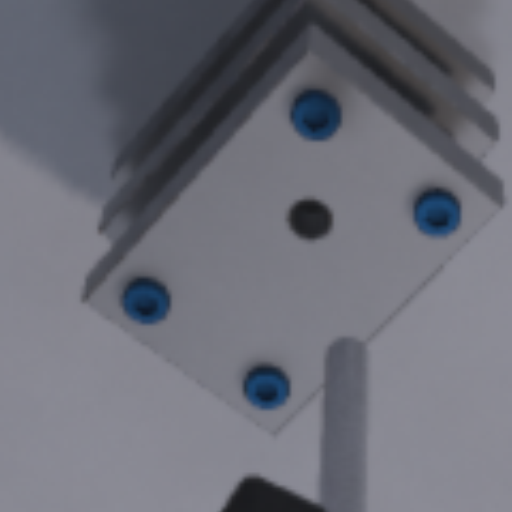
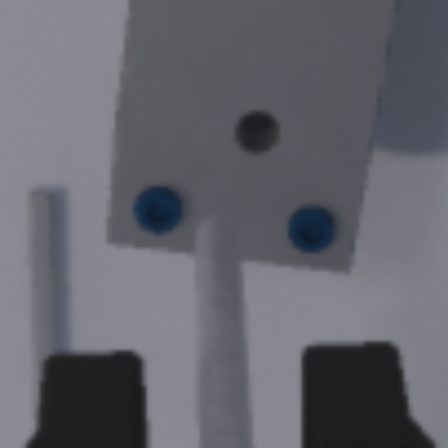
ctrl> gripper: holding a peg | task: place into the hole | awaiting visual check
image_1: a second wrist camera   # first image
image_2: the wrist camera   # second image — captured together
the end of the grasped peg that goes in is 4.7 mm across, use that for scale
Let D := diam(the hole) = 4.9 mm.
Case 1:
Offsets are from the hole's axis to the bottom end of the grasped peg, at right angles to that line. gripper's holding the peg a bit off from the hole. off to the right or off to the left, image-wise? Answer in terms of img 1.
to the right

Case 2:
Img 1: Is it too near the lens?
No
